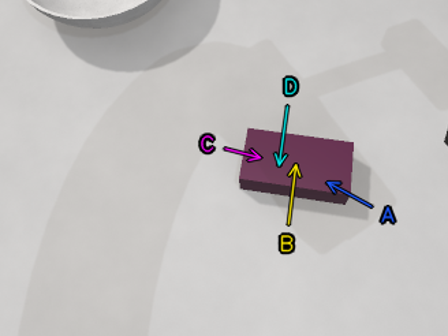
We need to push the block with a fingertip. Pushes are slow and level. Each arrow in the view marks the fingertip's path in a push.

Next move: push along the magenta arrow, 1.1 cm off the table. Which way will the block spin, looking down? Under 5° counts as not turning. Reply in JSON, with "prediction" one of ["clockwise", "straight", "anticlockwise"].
{"prediction": "straight"}
